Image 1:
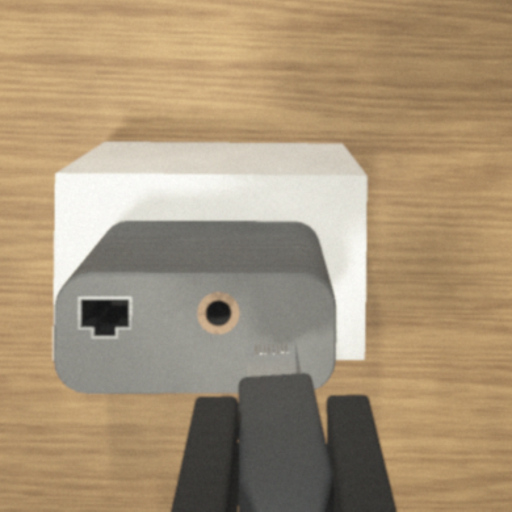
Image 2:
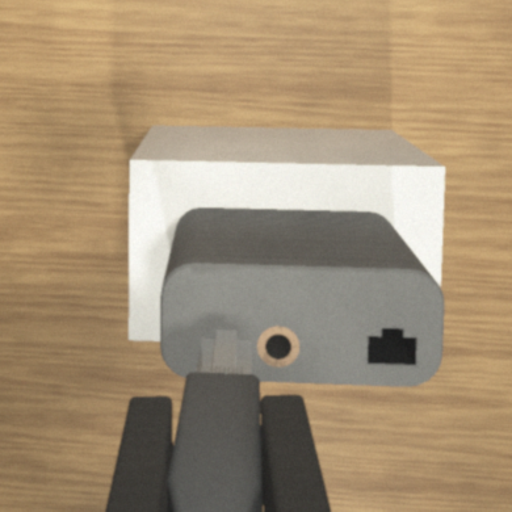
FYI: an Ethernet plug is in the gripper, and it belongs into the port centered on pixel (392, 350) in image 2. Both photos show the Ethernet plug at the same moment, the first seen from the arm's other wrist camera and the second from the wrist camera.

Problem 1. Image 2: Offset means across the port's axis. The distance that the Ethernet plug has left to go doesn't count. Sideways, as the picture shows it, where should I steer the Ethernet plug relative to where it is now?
Further right
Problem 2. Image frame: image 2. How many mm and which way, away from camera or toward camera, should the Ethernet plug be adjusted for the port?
15.7 mm away from the camera.
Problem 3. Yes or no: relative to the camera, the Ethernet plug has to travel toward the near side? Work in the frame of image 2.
No
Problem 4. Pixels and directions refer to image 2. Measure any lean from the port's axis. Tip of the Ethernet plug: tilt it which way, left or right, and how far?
3° to the left
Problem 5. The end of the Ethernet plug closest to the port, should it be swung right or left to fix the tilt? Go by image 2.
It should be swung left.
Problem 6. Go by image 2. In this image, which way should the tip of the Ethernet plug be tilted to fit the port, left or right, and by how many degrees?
Left, 3 degrees
